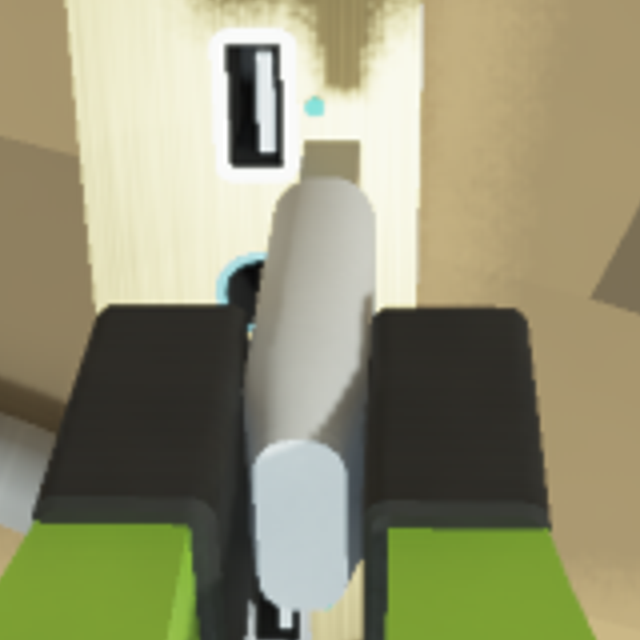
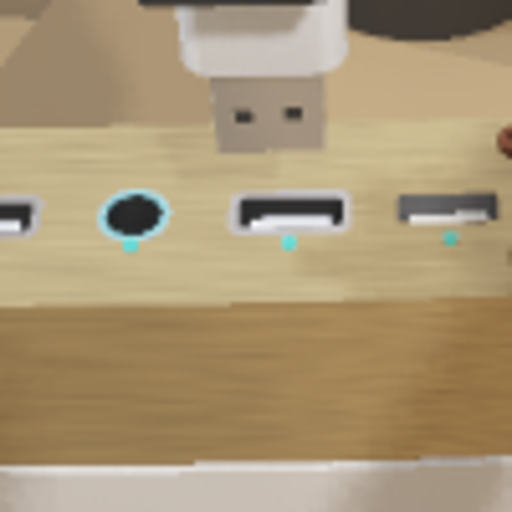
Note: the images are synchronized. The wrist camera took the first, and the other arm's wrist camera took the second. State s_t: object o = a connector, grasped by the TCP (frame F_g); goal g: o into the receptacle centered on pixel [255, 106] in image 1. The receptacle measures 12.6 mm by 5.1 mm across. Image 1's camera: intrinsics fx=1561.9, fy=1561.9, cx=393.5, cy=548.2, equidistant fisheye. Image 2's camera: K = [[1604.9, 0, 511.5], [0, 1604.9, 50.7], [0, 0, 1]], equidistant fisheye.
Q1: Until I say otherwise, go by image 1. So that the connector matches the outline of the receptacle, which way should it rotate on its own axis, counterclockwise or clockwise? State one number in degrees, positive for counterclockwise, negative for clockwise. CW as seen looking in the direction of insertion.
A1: 0
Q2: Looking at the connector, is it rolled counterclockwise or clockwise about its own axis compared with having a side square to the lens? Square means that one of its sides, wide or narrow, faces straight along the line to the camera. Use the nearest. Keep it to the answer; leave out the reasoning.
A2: counterclockwise
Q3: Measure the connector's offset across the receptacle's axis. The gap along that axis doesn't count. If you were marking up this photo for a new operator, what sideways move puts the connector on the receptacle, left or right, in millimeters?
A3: Left, 7.8 mm
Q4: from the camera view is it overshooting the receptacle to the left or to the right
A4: to the right
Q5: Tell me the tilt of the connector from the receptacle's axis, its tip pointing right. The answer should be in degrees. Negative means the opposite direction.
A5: 0
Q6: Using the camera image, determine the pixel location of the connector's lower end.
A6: (332, 208)
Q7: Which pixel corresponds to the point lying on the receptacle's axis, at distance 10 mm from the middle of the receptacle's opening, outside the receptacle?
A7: (244, 152)
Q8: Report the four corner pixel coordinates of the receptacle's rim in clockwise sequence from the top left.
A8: (223, 41), (282, 41), (285, 170), (229, 170)
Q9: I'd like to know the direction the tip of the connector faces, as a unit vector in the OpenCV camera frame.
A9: [0.01, -0.63, 0.78]
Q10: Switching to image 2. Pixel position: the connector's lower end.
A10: (272, 139)
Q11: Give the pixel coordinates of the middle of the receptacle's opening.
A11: (290, 212)
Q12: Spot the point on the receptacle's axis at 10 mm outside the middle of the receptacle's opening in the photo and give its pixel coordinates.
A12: (285, 152)
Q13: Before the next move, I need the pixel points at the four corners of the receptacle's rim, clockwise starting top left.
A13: (239, 198), (341, 196), (341, 226), (237, 228)
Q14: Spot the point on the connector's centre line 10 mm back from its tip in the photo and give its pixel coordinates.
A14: (266, 70)
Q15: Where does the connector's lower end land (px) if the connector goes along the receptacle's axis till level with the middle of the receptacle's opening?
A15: (283, 259)
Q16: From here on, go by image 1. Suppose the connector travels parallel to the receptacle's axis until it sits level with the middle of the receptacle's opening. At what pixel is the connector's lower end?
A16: (342, 113)
